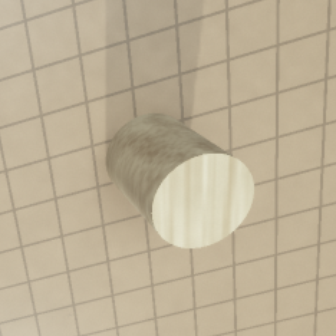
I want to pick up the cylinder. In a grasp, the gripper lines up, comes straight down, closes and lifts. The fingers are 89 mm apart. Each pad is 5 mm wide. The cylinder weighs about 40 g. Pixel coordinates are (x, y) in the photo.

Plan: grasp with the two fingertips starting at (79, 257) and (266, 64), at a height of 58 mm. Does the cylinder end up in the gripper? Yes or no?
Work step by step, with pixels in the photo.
Way in: clear.
The fingers overlap it by 6 mm from their tips.
They meet a corner or a slope.
That's too steep for friction to hold.
Answer: No
